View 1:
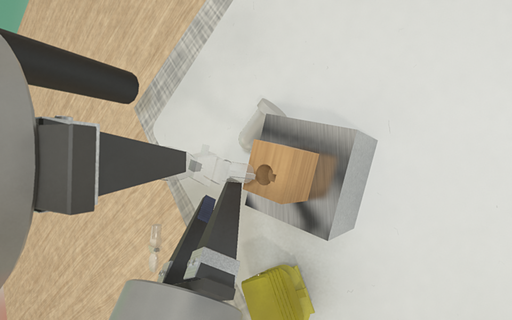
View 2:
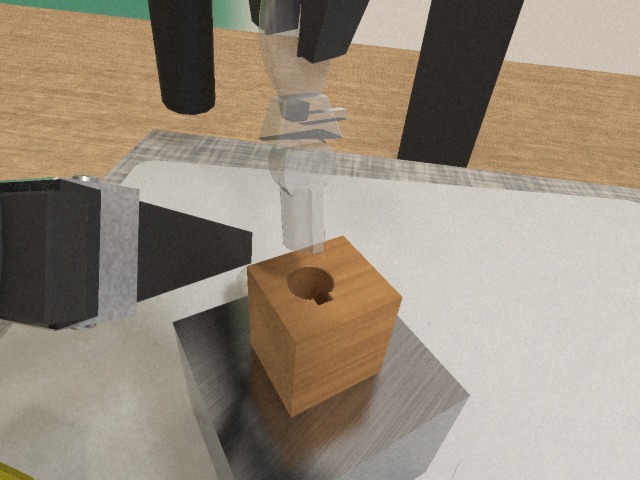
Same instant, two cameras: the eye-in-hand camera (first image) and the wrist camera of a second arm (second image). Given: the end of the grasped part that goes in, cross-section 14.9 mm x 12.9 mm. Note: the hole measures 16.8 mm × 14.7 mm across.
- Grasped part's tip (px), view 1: [247, 173]
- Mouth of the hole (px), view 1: [263, 174]
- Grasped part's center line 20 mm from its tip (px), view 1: [223, 170]
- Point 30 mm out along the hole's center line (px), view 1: [236, 174]
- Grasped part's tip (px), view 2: [304, 242]
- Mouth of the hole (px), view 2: [310, 281]
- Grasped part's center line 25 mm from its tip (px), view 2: [301, 162]
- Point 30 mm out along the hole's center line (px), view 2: [317, 203]
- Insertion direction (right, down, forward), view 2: [-0.08, 0.77, 0.63]
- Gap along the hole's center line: 0.0131 m
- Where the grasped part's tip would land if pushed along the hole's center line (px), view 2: [302, 273]
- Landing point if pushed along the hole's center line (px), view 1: [258, 173]

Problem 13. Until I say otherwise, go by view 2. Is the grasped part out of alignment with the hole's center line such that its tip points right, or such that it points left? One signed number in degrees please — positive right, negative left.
+5

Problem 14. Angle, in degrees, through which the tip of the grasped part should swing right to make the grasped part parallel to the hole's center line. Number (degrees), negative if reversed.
-5

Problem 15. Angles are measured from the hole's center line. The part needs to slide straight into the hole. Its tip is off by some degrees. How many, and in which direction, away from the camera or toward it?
11 degrees, toward the camera.

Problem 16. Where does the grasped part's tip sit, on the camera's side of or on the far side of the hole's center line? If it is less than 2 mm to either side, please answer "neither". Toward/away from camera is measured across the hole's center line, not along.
Far side

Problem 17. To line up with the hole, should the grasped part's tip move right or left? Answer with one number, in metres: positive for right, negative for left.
+0.0028

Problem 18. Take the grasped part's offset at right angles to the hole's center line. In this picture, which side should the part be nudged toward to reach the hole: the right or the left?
It should be nudged toward the right.
